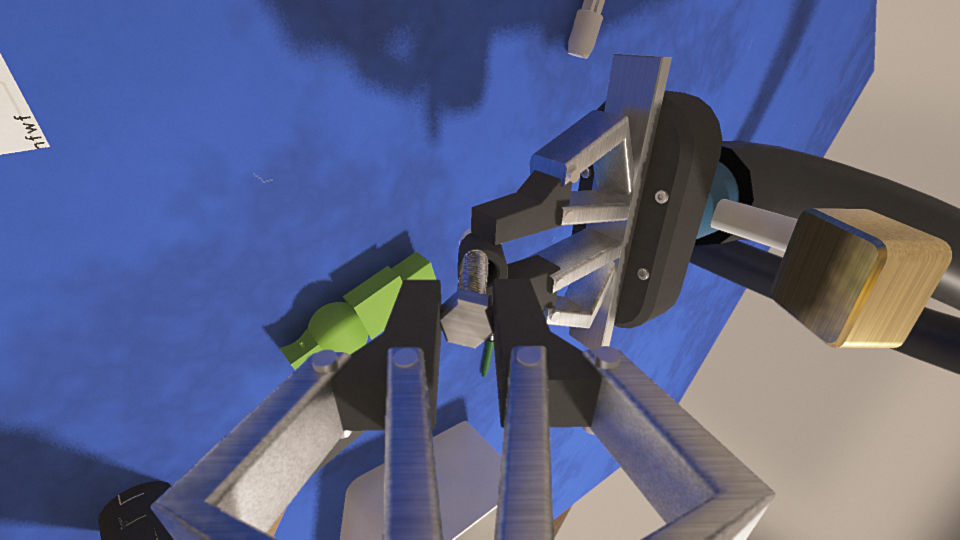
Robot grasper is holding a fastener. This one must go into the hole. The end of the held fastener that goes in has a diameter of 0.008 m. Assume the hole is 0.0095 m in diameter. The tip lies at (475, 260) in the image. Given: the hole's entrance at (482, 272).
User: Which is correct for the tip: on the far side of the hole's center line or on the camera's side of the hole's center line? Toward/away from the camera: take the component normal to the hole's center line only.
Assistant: Camera's side
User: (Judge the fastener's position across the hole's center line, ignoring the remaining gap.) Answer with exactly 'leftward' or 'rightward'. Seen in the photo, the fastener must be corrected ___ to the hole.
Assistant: rightward
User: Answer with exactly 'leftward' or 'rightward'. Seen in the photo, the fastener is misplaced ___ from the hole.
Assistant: leftward
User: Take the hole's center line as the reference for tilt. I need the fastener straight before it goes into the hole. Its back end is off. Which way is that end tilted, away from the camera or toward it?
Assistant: Away from the camera.
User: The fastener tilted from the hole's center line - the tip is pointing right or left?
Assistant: Right
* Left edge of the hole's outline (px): (468, 274)
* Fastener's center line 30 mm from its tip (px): (468, 311)
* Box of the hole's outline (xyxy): [468, 259, 497, 286]
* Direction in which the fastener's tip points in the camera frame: [0.06, -0.44, 0.90]
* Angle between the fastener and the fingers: 8°
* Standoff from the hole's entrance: 0.0021 m
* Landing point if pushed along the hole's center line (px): (475, 258)
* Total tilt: 8°
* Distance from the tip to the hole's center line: 0.0055 m
